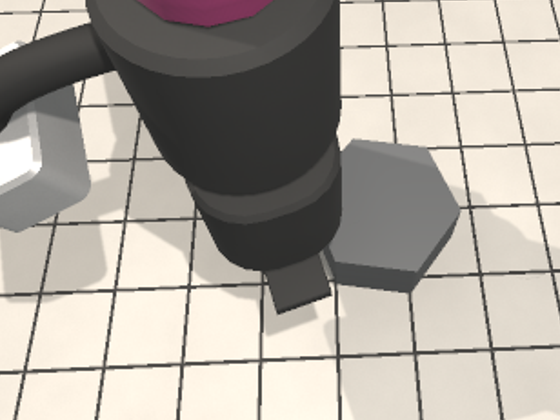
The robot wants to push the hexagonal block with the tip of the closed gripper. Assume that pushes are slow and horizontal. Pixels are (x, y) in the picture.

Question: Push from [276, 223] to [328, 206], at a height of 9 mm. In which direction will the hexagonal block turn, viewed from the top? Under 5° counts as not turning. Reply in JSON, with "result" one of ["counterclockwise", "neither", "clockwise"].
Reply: {"result": "clockwise"}
